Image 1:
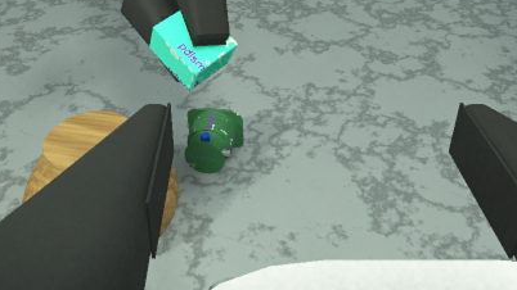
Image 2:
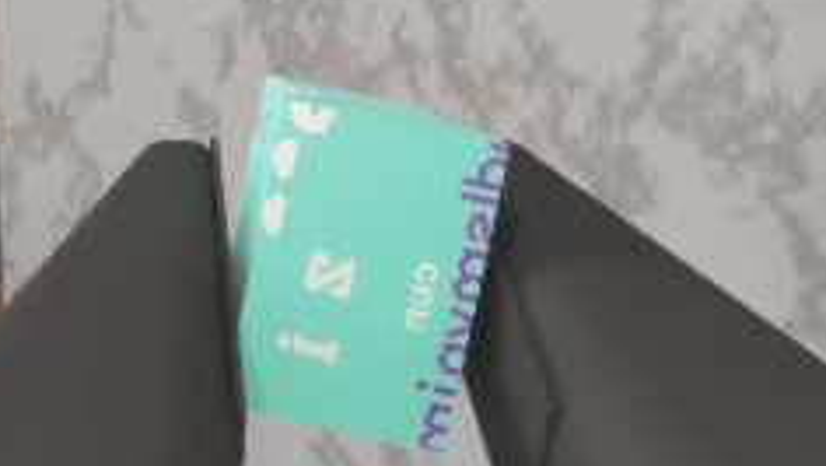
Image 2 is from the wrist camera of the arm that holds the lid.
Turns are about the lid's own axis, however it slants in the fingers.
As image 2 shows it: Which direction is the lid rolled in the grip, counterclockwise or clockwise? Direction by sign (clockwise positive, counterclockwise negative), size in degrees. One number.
12
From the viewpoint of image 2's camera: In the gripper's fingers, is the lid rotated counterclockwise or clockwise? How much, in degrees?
12 degrees clockwise
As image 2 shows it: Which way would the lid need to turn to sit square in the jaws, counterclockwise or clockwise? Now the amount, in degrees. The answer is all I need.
12 degrees counterclockwise
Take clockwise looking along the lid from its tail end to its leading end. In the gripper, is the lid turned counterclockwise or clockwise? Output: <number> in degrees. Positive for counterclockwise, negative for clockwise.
-12
